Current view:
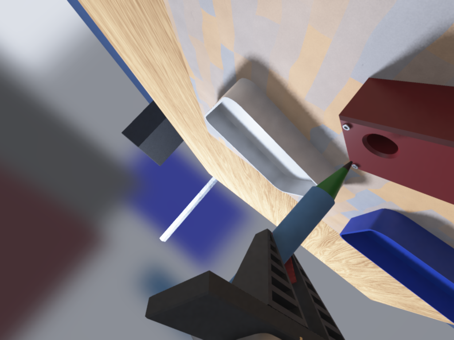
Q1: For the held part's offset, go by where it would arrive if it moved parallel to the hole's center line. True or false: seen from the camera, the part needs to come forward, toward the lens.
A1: True
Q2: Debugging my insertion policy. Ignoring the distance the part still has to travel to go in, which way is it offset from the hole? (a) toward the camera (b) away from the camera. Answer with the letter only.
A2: b
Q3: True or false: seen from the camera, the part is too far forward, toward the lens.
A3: False
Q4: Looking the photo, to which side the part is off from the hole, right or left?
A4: Left
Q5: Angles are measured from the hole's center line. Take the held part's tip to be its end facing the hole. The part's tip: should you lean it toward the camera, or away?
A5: toward
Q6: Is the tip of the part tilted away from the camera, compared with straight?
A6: Yes
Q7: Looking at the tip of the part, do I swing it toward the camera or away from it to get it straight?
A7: Toward
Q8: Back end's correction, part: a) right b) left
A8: a
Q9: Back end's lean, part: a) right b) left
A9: b
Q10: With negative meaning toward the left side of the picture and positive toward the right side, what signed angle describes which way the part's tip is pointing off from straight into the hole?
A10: +3°
